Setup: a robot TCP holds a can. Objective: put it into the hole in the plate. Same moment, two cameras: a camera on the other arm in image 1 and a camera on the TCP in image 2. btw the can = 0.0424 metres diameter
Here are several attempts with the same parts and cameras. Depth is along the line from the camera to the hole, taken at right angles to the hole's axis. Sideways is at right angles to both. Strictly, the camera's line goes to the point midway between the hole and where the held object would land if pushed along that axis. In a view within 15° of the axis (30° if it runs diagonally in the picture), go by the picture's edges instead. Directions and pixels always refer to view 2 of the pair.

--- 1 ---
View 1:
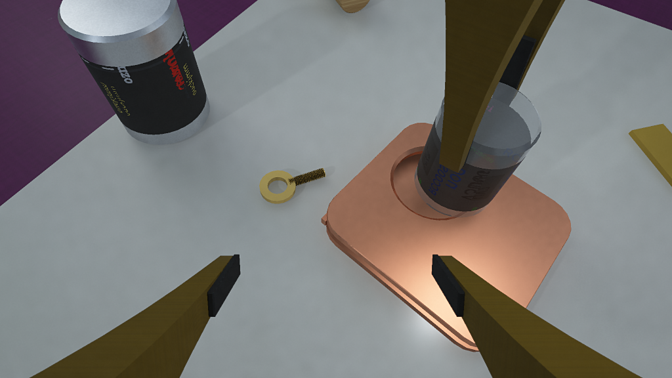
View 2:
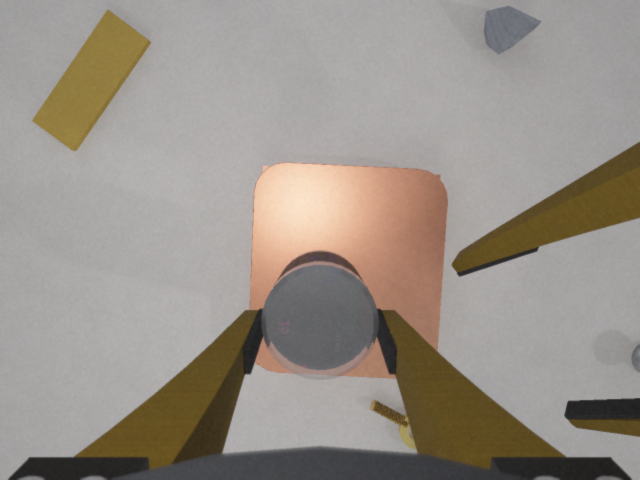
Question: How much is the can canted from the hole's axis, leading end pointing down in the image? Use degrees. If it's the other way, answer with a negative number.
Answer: 0

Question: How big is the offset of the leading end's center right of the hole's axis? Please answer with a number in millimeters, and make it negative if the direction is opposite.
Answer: +0.4

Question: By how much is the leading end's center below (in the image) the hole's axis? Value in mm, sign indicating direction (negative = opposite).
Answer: -9.8

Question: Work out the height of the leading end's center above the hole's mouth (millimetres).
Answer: 6.9

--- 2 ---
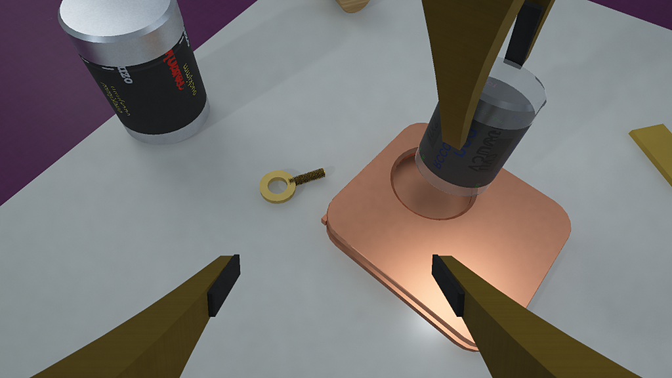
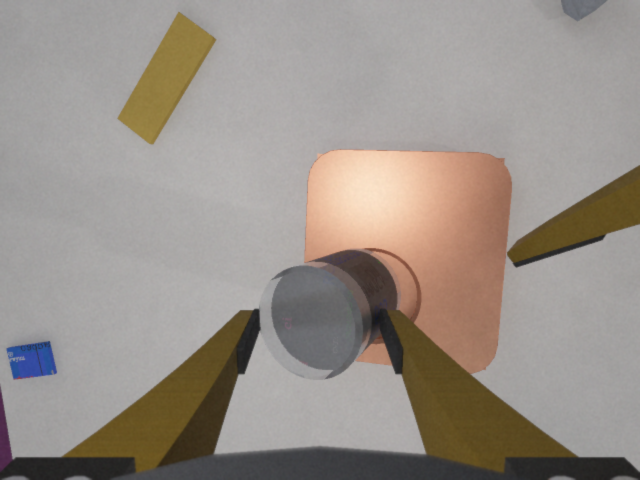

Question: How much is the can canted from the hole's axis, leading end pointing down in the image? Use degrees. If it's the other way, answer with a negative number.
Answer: -1

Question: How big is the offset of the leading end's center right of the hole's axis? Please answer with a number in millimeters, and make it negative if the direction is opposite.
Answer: -5.0

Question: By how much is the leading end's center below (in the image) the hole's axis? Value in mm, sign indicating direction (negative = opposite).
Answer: -4.9

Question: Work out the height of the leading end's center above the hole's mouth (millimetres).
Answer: 11.0

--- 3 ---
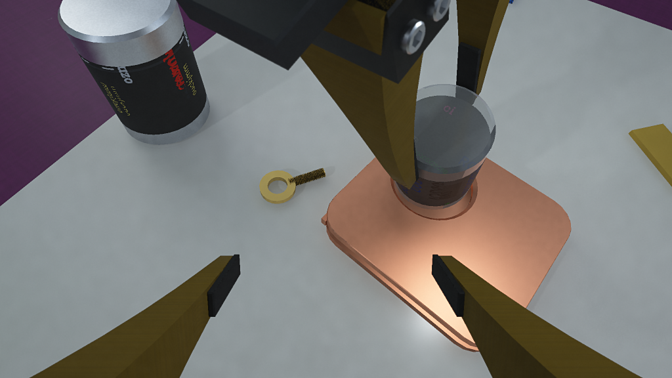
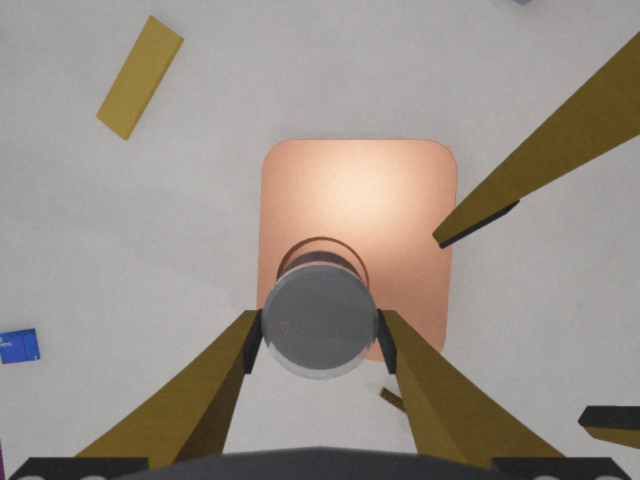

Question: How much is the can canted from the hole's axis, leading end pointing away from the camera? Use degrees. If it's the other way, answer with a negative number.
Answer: +14

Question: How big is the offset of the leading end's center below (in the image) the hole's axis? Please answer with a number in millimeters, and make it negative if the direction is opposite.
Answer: +2.6

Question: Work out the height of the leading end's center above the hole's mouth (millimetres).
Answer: 6.3
